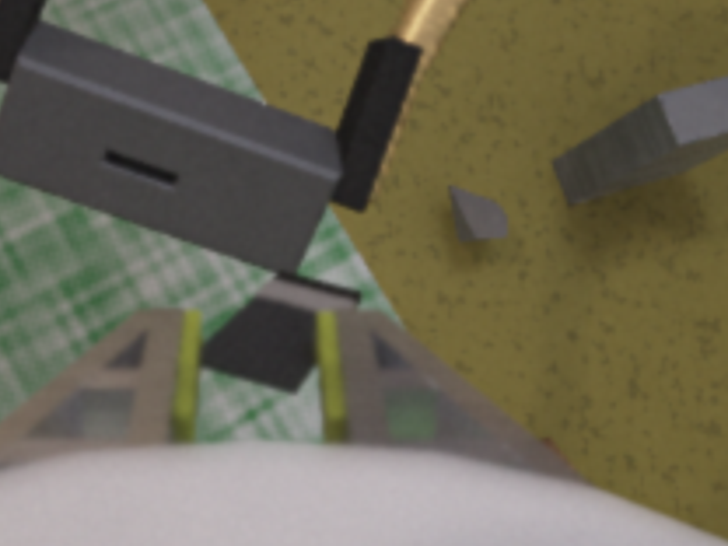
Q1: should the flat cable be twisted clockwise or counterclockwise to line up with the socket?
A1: clockwise
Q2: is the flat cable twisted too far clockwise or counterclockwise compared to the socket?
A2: counterclockwise
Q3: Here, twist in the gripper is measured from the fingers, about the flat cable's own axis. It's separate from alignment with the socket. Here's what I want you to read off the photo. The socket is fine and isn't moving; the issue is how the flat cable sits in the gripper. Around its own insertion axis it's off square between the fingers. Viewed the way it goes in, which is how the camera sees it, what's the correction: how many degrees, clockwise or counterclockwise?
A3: 12 degrees counterclockwise
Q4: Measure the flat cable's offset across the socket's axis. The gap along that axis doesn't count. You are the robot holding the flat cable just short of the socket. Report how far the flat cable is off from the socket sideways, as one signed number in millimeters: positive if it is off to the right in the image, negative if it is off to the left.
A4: +20.6 mm
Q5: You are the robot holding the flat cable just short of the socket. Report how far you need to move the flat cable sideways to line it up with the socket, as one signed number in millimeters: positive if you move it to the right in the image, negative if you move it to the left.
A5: -20.6 mm
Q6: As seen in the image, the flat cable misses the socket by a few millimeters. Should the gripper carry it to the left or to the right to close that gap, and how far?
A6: To the left, 20.6 mm
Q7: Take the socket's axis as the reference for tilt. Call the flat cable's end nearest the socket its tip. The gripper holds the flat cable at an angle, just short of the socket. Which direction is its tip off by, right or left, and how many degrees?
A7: Right, 15 degrees
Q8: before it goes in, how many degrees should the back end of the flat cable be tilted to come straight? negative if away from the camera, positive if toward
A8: -14°
